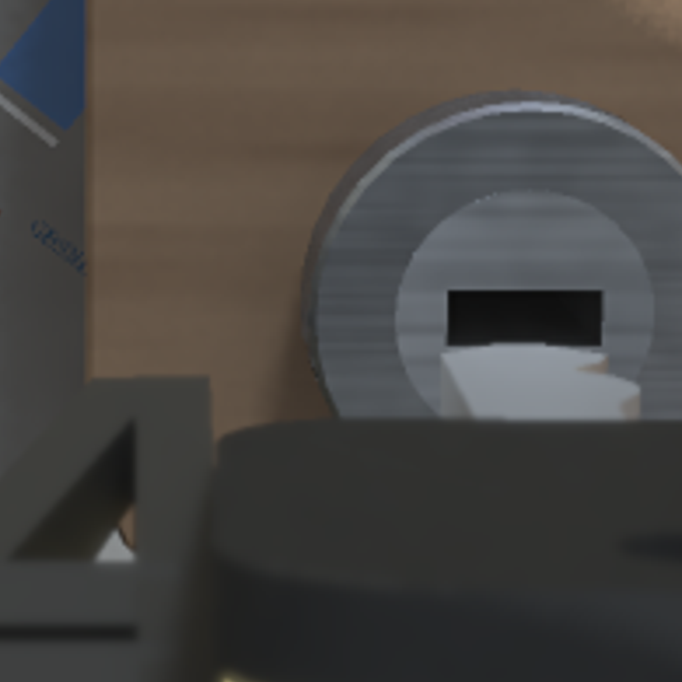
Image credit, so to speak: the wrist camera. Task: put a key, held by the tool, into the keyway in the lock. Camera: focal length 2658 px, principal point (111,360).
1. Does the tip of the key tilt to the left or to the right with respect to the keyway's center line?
Right
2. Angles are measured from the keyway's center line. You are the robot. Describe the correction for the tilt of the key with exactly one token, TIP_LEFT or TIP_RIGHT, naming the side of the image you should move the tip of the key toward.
TIP_LEFT
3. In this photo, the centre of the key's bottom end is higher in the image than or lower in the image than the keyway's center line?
Higher
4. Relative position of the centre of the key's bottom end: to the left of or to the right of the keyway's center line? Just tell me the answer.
Left
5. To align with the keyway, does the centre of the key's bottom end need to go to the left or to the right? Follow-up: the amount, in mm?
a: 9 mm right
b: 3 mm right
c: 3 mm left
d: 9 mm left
b
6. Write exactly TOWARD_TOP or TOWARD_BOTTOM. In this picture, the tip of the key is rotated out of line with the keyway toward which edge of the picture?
TOWARD_BOTTOM
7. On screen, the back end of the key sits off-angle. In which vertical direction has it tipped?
Up
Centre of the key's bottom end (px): (519,372)
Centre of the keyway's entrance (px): (524,318)
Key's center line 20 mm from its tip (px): (574,451)
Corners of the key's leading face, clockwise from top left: (494,344), (545,345), (543,400), (493,399)
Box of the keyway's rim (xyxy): [446, 289, 603, 346]
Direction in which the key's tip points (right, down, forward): [0.04, -0.15, 0.99]
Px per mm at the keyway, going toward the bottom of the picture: 18.6
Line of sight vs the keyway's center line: 14 deg
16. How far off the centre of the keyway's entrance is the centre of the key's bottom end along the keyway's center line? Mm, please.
Can't tell exactly when looking along the axis: roughly 15 to 30 mm. A side view would settle it.
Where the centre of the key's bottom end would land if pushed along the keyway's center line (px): (467,299)
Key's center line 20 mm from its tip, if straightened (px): (596,481)
